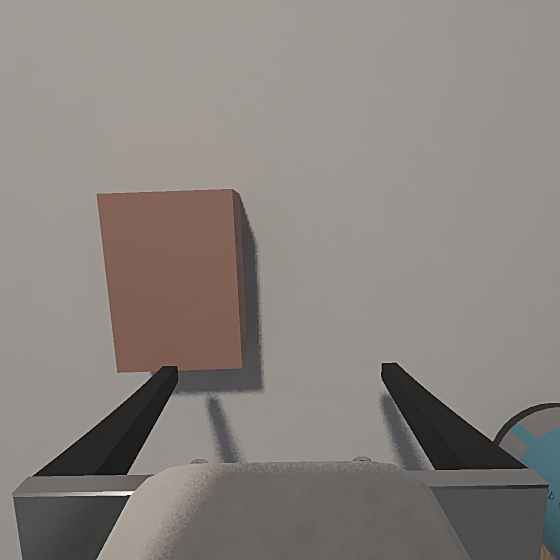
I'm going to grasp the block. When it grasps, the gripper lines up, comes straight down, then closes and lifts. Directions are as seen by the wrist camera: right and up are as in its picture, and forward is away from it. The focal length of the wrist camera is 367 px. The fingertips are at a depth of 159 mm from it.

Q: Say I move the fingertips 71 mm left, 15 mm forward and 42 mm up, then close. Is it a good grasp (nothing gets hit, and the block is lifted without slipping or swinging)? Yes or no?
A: No
